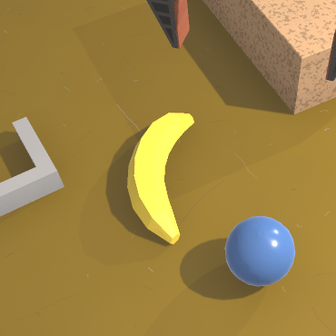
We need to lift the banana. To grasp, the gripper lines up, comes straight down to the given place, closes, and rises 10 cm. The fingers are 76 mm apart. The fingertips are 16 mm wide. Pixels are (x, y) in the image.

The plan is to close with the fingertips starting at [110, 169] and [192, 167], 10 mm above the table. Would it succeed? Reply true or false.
true
